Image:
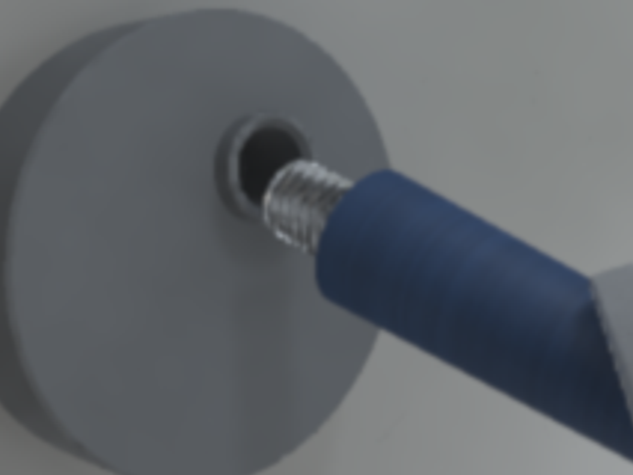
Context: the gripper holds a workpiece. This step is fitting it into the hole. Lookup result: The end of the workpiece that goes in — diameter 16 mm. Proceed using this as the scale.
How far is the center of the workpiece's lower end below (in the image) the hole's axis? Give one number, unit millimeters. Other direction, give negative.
5.5
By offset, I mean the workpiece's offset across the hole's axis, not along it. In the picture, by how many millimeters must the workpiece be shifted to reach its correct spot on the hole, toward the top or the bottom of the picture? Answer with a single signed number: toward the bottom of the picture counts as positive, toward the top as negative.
-5.5 mm
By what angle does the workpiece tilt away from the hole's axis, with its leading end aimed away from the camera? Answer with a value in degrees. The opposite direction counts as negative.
-6
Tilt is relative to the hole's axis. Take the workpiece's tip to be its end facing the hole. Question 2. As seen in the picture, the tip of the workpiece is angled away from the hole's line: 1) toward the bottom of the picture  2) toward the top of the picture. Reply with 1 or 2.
2
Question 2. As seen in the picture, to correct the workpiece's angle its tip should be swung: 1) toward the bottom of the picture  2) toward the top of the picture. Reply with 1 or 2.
1
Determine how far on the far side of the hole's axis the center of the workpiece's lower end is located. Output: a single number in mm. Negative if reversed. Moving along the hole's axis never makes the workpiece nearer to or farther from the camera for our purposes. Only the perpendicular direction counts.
0.6
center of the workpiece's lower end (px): x=290, y=195
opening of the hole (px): x=275, y=168
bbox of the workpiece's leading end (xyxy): [263, 161, 317, 230]
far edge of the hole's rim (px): x=307, y=169
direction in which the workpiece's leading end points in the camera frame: [-0.75, -0.30, 0.59]
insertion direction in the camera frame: [-0.73, 0.05, 0.68]
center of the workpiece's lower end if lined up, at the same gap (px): x=289, y=168
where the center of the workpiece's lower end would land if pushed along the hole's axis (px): x=277, y=195
